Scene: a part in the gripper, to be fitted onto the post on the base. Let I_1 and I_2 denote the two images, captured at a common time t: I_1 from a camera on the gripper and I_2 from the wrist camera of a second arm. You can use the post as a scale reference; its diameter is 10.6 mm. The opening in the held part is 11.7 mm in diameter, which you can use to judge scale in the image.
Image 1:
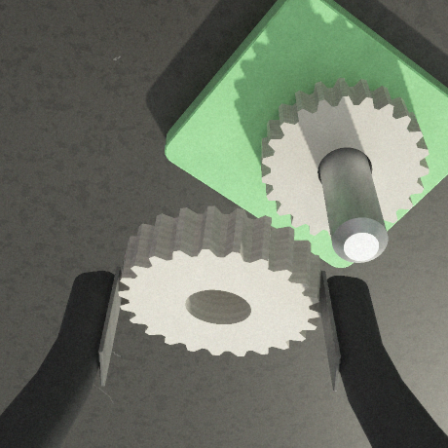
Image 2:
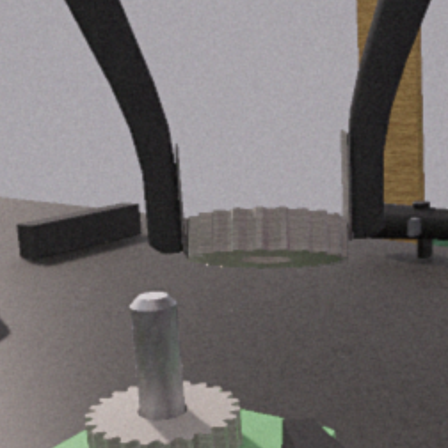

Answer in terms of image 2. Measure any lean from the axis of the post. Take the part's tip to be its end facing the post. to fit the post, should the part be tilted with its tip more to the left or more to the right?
right
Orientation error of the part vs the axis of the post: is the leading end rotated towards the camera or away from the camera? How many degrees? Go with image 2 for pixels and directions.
19.2° towards
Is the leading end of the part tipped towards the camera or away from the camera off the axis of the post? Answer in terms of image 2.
towards
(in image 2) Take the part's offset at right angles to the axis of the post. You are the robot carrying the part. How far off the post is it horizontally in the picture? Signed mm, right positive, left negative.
+26 mm
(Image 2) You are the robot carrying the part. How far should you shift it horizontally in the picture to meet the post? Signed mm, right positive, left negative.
-26 mm
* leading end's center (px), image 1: [223, 266]
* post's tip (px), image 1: [361, 246]
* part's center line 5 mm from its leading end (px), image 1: [220, 289]
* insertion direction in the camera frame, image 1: [0.03, -0.52, 0.86]
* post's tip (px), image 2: [152, 295]
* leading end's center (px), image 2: [265, 259]
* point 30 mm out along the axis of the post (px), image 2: [140, 162]
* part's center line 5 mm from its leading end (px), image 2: [265, 237]
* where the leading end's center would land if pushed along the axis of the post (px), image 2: [267, 286]
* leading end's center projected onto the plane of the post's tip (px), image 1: [223, 245]
